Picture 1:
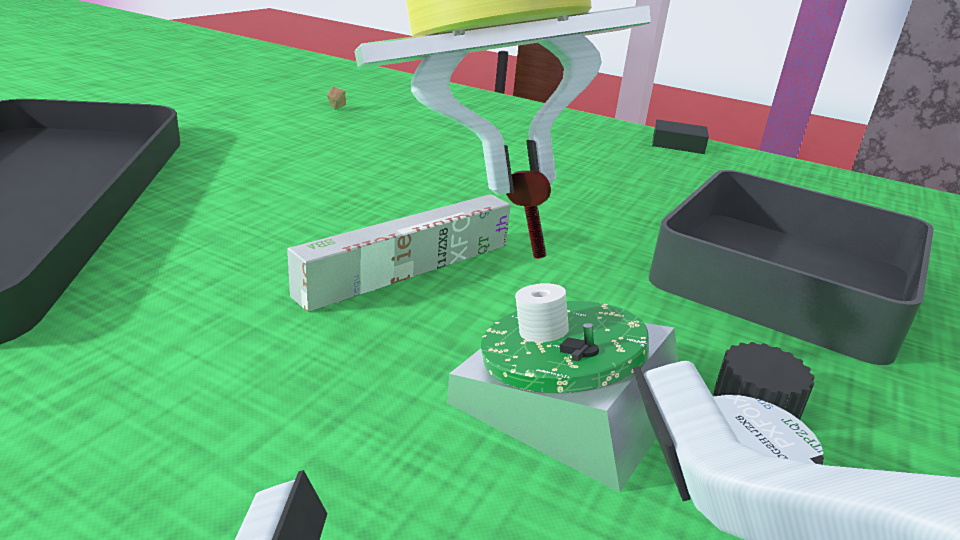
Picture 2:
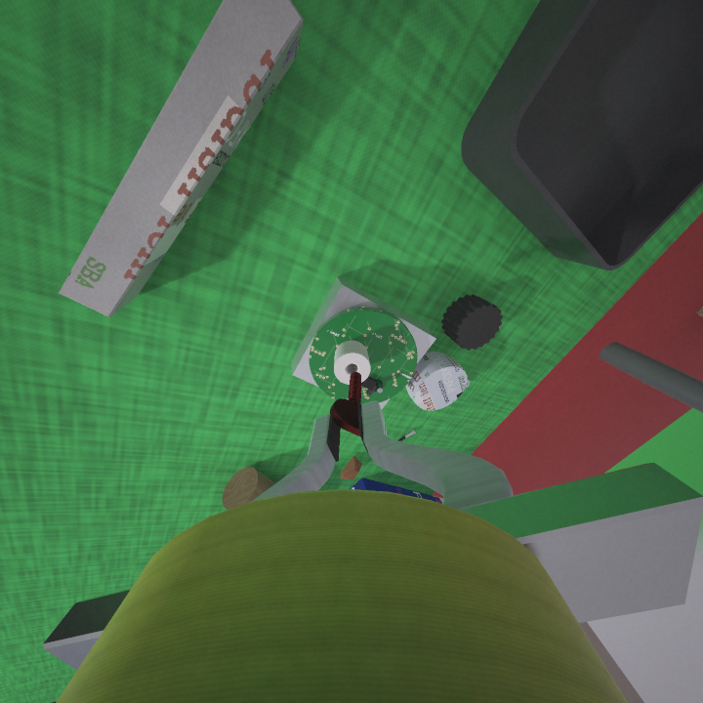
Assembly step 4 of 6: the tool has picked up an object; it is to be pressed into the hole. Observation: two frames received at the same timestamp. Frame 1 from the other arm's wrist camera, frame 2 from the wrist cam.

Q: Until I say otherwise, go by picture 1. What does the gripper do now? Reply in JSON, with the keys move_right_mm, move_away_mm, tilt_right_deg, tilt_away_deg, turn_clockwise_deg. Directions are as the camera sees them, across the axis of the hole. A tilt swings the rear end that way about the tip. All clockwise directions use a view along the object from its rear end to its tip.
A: {"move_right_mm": -1.2, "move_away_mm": -3.9, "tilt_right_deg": 5, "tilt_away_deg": 2, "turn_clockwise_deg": 0}
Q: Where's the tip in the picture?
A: [540, 256]
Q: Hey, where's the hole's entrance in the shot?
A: [540, 293]
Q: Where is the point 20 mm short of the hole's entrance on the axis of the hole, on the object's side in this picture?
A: [535, 240]
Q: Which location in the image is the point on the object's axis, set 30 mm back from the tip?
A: [525, 175]
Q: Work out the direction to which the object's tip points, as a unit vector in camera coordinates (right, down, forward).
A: [0.20, 0.91, 0.37]
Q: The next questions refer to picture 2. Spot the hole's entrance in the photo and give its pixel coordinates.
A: [352, 369]
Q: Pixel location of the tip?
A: [355, 376]
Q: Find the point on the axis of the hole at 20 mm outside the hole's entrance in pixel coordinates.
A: [353, 393]
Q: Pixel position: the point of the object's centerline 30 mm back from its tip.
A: [353, 426]
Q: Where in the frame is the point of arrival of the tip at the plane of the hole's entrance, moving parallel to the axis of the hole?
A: [354, 362]
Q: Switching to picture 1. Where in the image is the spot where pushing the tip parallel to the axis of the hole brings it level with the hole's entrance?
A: [543, 288]
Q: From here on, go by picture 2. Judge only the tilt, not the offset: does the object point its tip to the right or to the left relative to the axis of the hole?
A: right
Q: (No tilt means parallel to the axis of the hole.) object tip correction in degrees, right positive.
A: -5
